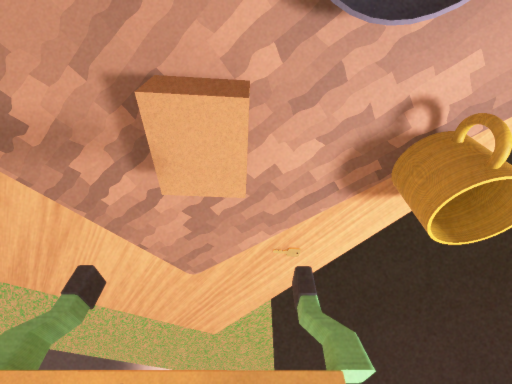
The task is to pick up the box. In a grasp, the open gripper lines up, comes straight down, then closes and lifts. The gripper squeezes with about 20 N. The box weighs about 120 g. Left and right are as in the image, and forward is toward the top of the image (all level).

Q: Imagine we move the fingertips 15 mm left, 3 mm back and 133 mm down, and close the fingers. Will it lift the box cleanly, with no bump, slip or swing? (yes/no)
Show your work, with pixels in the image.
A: Open fingertips: (153, 154) and (261, 155)
Their height above the table: 35 mm
Way in: clear.
The fingers overlap it by 13 mm from their tips.
Width at the pads: 89 mm
Once gripped, the pads press on it head-on.
Weight: about 120 g
Center of mass: (203, 141), 10 mm horizontally from the middle of where it's gripped
The pads can hold that.
Answer: yes

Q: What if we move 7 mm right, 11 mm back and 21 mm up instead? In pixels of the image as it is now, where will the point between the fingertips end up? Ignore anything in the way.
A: (207, 321)

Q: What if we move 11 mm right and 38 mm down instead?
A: (223, 224)

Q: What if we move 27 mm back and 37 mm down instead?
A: (212, 248)

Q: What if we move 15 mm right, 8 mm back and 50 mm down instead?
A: (231, 219)
